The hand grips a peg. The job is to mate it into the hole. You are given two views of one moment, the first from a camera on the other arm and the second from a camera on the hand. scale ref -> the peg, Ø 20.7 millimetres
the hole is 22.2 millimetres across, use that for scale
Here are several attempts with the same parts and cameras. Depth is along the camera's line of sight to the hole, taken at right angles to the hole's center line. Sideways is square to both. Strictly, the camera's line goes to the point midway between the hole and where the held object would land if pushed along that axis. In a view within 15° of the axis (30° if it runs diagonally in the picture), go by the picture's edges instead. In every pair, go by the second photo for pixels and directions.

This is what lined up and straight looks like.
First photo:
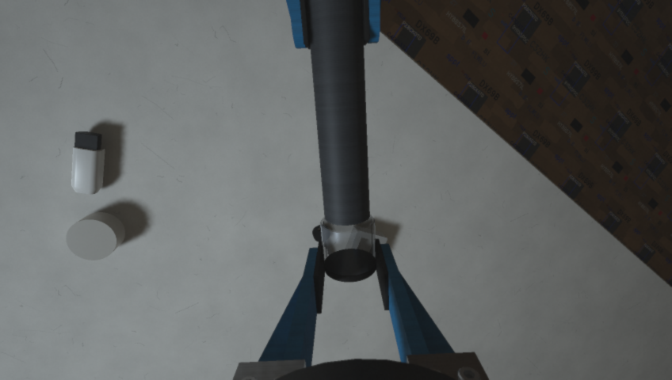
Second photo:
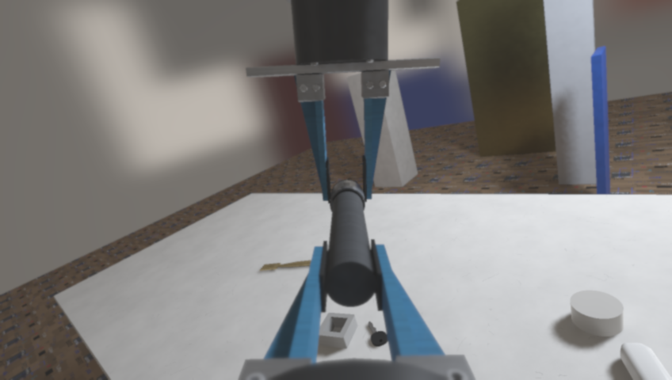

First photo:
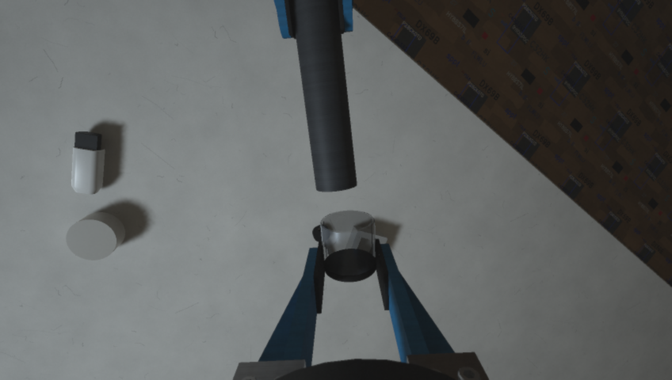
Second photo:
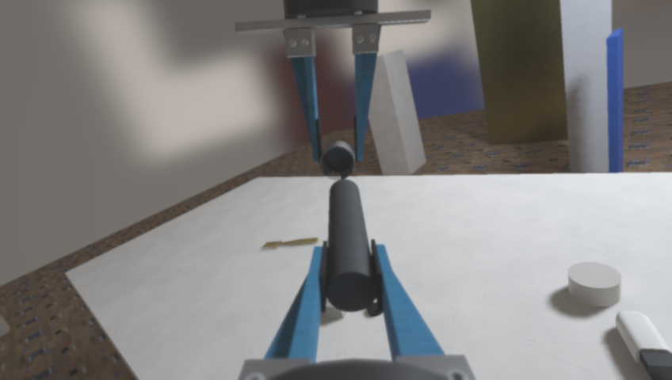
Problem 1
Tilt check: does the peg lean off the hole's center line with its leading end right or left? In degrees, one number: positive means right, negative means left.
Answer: -4

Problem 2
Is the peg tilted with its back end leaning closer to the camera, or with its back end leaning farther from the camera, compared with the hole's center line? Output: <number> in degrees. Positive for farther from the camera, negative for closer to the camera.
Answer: 5

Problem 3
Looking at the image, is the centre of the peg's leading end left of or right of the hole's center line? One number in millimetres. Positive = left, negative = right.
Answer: -7.5
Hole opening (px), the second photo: [337, 163]

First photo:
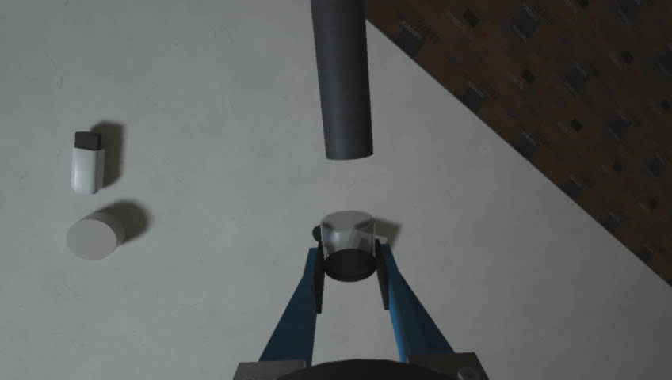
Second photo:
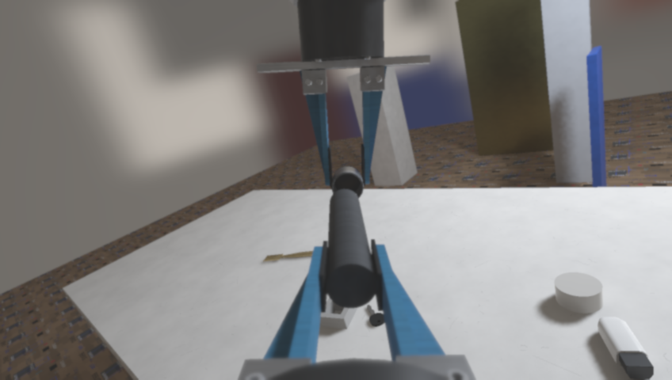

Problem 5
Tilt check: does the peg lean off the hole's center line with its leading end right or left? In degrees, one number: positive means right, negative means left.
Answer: -1

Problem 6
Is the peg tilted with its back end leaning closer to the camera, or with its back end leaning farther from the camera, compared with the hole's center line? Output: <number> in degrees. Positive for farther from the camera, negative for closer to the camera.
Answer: 2

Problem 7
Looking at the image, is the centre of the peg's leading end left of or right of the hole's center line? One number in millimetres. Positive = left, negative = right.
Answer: 2.6
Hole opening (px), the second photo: [347, 187]

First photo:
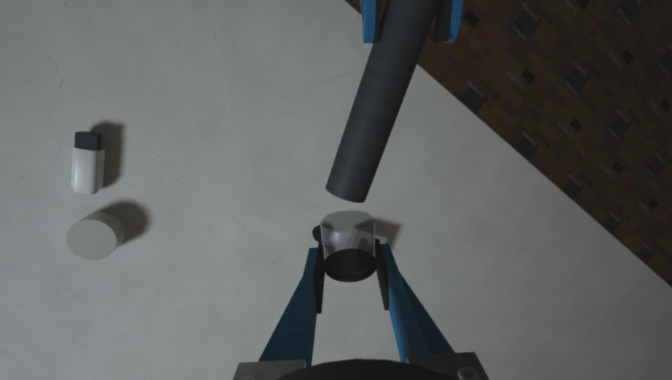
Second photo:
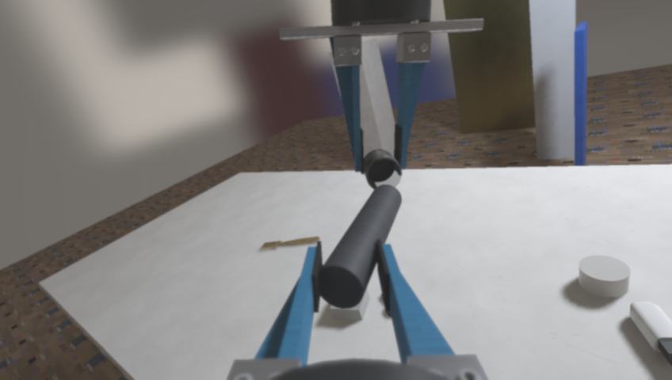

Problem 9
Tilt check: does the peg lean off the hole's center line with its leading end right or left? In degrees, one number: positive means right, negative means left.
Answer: 20
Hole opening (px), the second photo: [384, 174]
